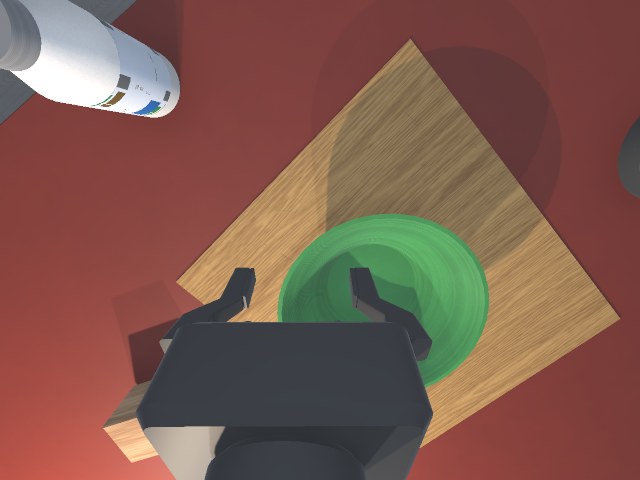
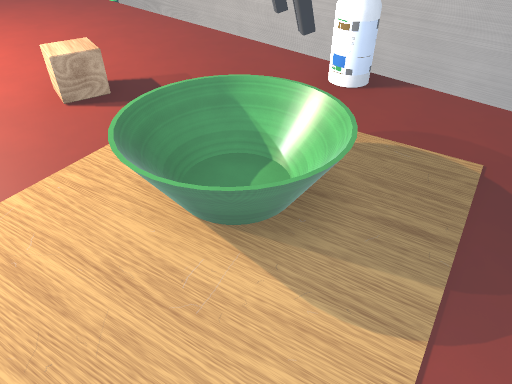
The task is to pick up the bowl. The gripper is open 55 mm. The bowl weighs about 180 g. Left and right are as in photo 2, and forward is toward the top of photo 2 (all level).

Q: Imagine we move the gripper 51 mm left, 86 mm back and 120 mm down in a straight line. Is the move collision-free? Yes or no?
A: No
